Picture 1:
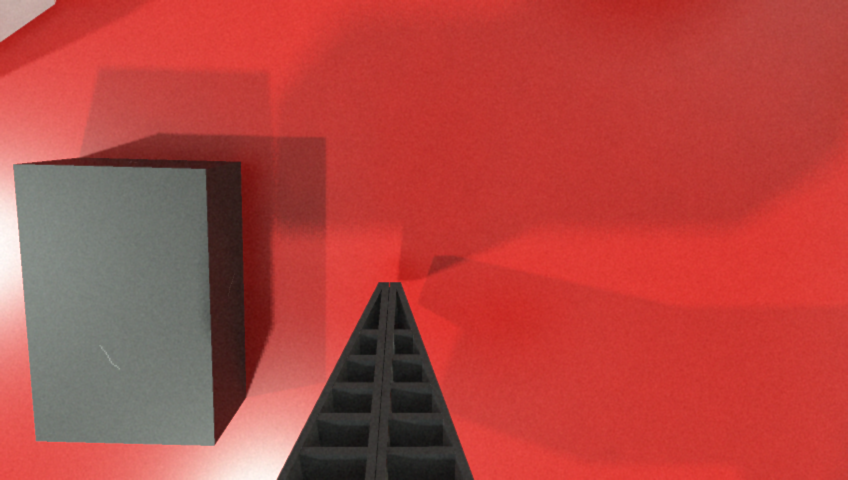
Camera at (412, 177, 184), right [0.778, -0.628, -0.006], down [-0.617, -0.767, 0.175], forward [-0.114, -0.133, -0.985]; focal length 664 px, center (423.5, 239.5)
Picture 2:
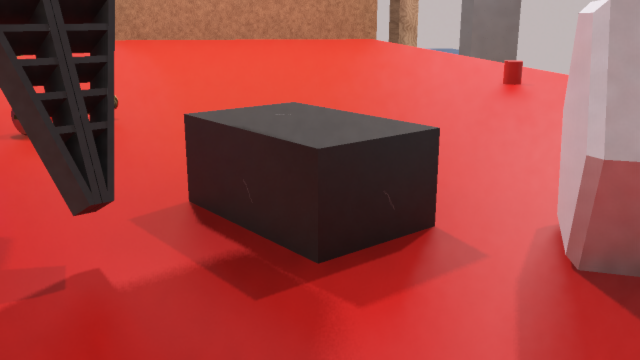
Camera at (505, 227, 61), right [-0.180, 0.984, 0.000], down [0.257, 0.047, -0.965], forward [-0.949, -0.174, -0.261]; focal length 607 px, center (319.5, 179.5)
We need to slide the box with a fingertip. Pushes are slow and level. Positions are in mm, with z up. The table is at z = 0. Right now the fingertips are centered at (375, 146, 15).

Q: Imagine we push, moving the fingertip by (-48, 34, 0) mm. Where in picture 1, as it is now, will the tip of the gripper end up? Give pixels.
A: (169, 315)

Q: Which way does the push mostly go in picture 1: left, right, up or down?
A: left

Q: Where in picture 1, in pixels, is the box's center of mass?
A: (143, 294)

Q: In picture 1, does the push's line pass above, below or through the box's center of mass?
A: Below it

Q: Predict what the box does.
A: It slides, and turns clockwise by about 20° (seen from above).

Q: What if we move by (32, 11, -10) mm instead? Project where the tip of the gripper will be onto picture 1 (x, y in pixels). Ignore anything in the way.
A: (456, 190)
